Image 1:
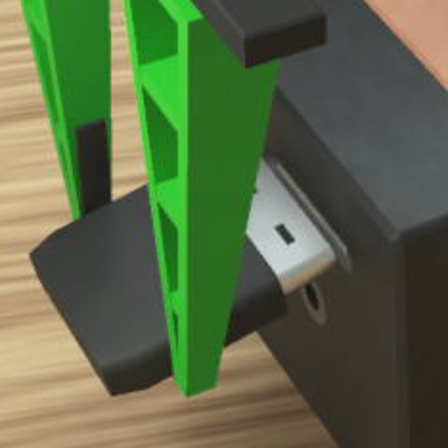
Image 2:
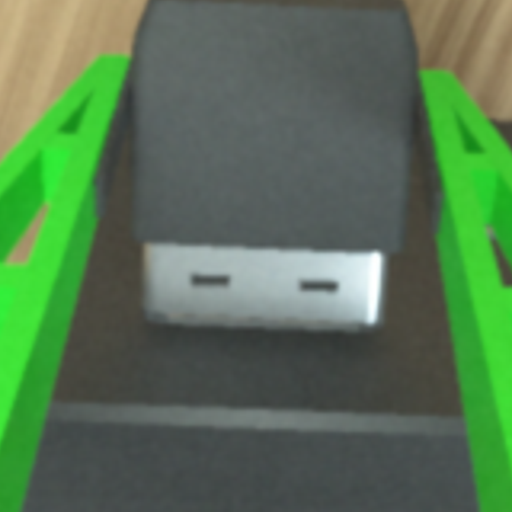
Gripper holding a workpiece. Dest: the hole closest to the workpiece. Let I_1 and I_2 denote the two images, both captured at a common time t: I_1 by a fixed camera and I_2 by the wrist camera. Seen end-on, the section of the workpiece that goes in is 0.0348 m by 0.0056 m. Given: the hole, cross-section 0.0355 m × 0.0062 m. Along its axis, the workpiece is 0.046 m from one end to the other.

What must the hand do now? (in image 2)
Tilt the workpiece's rear end 9.8° toward the camera, pivoting on its leading end. Move the workpiece 2.0 mm away from the camera. Then guide it straight in.
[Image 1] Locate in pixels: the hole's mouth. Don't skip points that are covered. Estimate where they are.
(307, 209)
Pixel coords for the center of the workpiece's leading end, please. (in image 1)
(295, 206)
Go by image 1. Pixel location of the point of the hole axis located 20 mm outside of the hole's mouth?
(209, 246)
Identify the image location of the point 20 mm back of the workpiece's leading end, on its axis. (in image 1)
(199, 256)
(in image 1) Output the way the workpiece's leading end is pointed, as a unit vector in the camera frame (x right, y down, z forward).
[0.86, -0.44, 0.28]
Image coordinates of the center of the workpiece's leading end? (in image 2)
(263, 308)
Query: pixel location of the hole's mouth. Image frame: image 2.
(263, 311)
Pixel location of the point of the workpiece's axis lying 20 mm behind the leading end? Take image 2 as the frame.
(269, 178)
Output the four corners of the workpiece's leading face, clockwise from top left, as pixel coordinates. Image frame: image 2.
(146, 292), (380, 303), (383, 324), (141, 313)
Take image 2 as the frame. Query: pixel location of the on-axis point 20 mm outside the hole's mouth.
(269, 196)
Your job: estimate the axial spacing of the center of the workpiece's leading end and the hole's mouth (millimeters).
2.4
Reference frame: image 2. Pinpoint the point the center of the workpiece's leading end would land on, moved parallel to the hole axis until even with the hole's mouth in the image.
(262, 321)
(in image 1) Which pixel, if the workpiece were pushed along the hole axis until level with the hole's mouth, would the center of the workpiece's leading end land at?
(307, 201)
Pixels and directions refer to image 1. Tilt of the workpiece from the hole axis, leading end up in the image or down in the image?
Up
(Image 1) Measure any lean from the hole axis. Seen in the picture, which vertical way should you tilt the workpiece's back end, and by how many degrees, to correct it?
Up, 7.0°
